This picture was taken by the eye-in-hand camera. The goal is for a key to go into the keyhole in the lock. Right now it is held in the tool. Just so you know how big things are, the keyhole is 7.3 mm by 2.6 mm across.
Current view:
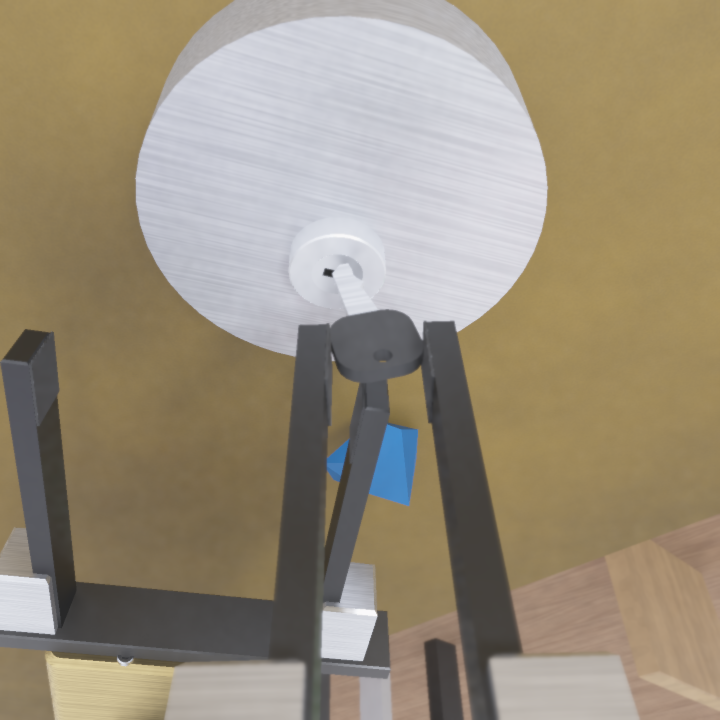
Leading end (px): (344, 268)
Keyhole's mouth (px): (337, 274)
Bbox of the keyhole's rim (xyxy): [322, 267, 352, 281]
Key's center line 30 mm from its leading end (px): (376, 345)
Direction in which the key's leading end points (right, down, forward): [-0.24, -0.65, 0.72]
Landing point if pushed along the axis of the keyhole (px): (344, 263)
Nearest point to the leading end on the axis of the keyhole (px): (337, 278)
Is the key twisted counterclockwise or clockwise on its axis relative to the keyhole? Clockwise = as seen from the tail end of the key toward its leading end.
Counterclockwise
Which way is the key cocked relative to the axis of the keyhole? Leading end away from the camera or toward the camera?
Away
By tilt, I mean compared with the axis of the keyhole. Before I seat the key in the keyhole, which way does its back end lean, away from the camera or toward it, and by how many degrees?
Toward the camera, by 7 degrees.
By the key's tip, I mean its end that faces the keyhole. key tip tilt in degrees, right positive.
-13
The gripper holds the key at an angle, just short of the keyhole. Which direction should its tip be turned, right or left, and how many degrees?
Right, 13 degrees
